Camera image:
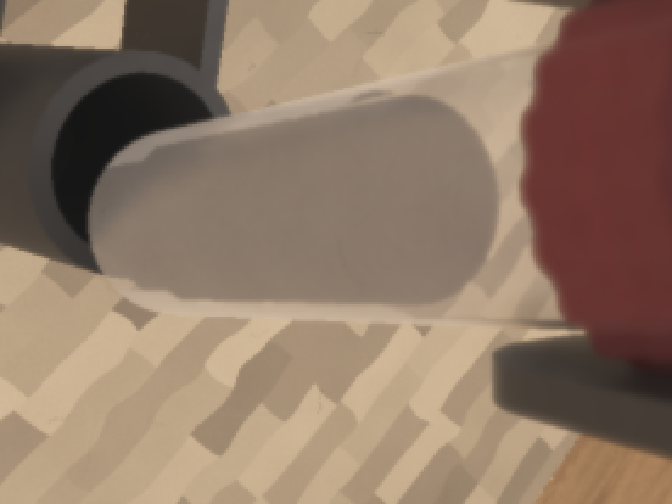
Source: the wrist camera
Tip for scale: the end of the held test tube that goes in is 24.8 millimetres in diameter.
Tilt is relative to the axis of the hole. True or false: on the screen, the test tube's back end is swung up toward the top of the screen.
True

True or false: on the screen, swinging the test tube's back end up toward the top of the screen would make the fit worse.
True

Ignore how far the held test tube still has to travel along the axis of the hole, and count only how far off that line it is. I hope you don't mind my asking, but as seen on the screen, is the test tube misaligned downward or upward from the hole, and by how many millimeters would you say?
Downward, 7 mm

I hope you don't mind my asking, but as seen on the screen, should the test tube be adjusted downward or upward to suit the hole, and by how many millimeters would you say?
Upward, 7 mm

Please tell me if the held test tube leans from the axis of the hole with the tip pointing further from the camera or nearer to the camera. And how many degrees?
Further, 9 degrees

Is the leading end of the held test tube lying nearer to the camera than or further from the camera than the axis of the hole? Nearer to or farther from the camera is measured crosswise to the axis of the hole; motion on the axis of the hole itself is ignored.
Further

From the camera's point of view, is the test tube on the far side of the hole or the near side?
The far side

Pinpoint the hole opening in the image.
[143, 165]

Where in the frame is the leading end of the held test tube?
[178, 222]

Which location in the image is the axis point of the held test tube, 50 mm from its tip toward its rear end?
[402, 200]

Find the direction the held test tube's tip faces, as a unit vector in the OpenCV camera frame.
[-0.71, 0.09, 0.70]

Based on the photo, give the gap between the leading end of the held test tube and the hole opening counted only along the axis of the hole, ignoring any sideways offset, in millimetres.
5 mm

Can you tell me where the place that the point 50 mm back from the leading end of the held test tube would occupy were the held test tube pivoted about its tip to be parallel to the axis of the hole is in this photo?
[446, 283]

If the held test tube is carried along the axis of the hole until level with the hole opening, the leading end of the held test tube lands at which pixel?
[159, 217]
